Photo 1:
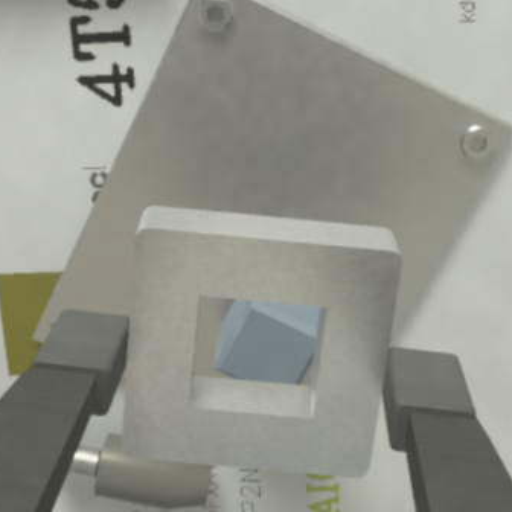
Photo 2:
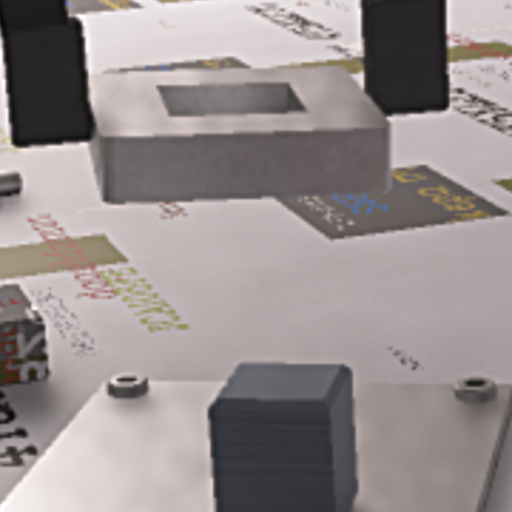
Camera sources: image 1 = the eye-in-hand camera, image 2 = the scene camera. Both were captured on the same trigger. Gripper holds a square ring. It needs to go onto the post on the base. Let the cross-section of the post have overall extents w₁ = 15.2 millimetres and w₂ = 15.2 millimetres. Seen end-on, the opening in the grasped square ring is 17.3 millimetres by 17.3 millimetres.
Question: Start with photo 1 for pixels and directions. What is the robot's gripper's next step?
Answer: Swing the square ring's back end 2.9 degrees left and 2.1 degrees closer to the camera, pivoting on its leading end. Roll it 20.2 degrees clockwise, as seen from its back end. Shift the square ring 2.3 mm right and 16.8 mm farther from the camera. Then slide it straight on.

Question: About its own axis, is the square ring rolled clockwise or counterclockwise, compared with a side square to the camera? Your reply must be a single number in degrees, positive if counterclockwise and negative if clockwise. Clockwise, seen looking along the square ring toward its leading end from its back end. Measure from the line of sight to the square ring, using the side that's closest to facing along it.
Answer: -5.2

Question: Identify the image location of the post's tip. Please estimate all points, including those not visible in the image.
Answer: (269, 354)

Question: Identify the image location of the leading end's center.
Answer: (257, 328)

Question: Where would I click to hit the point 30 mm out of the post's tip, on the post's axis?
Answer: (260, 453)

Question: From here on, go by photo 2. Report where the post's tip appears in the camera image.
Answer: (280, 380)

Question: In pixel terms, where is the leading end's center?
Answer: (231, 162)

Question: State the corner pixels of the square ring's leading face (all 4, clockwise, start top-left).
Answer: (84, 133), (342, 124), (393, 193), (102, 205)

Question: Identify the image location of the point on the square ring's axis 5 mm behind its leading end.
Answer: (230, 124)

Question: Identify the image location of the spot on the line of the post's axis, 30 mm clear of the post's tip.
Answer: (266, 145)

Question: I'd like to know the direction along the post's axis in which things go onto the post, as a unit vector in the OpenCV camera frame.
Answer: [0.05, 0.96, 0.28]

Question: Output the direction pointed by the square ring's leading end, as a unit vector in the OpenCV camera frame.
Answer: [-0.01, 0.95, 0.30]

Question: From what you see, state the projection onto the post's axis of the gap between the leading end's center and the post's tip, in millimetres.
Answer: 24.4 mm

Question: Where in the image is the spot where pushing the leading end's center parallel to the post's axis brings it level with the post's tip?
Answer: (243, 342)

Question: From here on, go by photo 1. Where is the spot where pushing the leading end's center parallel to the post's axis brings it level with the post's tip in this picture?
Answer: (264, 264)

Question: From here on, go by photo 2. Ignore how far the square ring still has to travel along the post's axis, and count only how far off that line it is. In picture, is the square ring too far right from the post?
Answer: No
